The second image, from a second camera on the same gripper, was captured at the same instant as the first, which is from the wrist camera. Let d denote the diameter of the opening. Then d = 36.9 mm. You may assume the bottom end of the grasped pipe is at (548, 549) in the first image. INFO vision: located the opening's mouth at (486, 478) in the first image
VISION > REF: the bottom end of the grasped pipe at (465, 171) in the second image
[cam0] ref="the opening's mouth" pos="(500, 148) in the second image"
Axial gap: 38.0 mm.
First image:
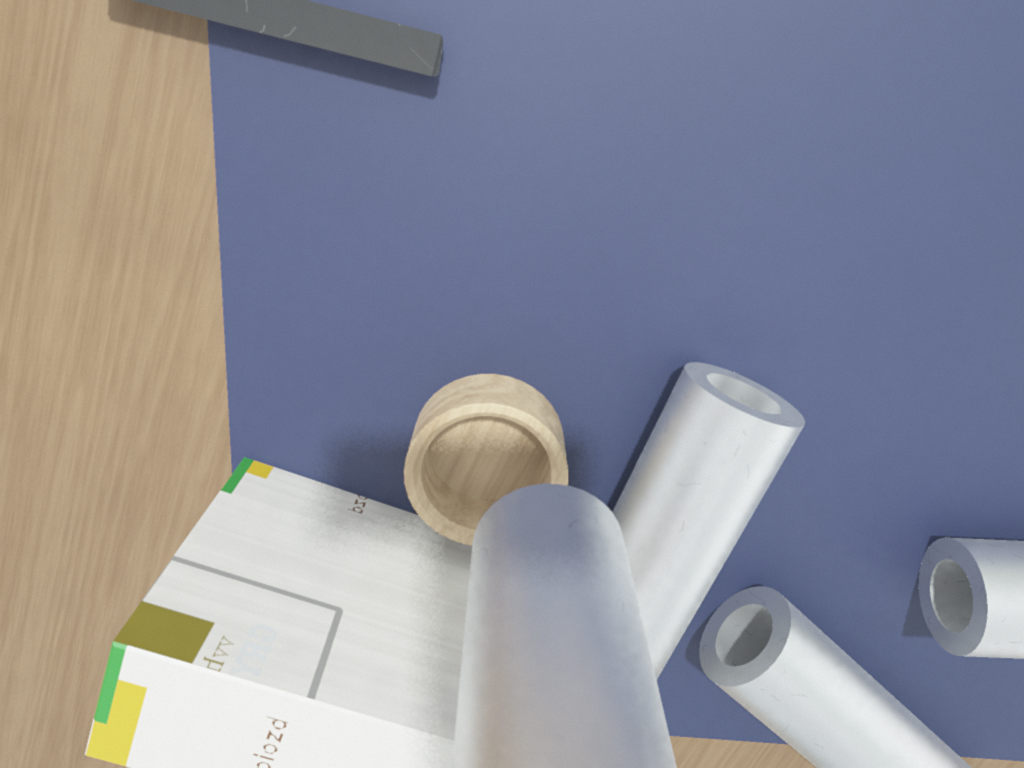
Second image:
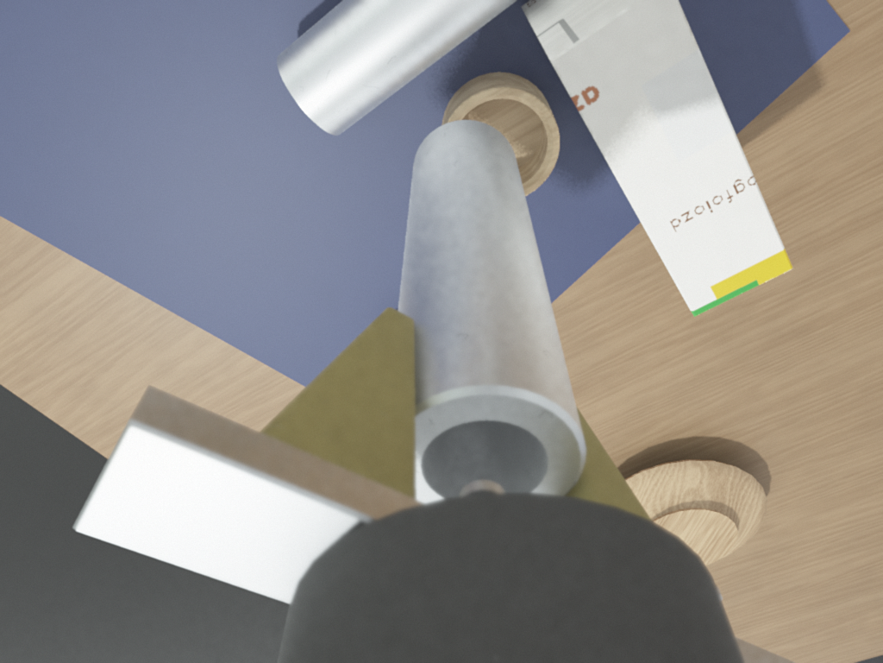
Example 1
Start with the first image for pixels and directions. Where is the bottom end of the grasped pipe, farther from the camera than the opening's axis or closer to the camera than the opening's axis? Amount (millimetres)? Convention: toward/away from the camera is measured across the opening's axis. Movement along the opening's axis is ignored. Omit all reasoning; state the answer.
Closer, 3.3 mm
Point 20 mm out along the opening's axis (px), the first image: (483, 518)
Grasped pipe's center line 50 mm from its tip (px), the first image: (559, 725)
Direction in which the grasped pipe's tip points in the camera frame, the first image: [0.00, -0.37, 0.93]
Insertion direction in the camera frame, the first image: [0.00, -0.37, 0.93]
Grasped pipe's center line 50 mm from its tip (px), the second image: (469, 243)
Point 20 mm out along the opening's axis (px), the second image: (504, 168)
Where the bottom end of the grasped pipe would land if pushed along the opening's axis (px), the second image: (462, 133)
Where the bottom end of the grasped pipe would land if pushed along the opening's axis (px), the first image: (542, 468)

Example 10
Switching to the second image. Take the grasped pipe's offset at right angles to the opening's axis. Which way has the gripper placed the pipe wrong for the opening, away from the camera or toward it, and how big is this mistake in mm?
Toward the camera, 8.4 mm.
